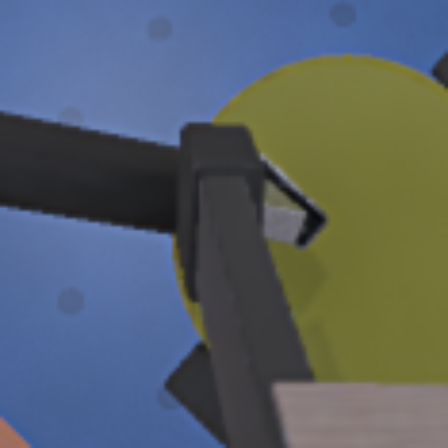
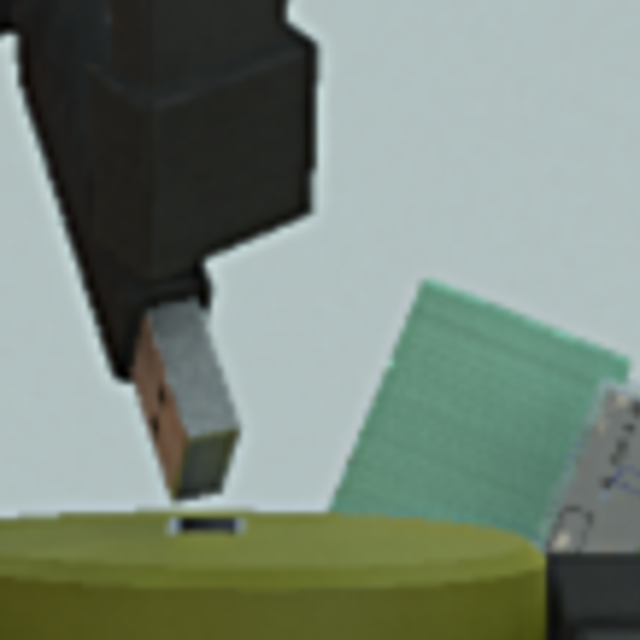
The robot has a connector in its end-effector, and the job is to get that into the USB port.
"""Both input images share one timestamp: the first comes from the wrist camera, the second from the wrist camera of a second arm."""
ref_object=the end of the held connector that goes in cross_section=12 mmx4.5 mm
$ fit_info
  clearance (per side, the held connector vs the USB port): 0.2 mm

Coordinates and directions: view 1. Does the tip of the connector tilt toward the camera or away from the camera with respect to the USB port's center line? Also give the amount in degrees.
Toward, 32.3°
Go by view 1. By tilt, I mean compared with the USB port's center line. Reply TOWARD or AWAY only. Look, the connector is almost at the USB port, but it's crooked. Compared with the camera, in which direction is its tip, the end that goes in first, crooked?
TOWARD
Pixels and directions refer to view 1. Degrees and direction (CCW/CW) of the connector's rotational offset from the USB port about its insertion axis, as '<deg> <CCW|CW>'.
11.8 CCW
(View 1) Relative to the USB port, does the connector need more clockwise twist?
Yes.
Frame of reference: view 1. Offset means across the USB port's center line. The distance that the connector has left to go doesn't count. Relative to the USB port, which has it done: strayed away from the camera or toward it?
toward
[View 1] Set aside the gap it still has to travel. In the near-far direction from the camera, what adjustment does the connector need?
Move it farther from the camera.
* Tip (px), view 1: (278, 208)
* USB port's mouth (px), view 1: (281, 202)
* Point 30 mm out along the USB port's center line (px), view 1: (190, 176)
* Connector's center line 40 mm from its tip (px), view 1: (7, 159)
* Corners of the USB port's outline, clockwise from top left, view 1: (261, 157), (326, 219), (302, 247), (237, 185)
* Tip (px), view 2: (206, 468)
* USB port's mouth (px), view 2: (207, 525)
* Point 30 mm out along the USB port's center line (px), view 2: (211, 148)
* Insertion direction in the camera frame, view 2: [-0.01, 1.00, 0.00]
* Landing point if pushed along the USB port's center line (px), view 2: (205, 527)
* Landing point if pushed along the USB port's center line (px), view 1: (290, 211)
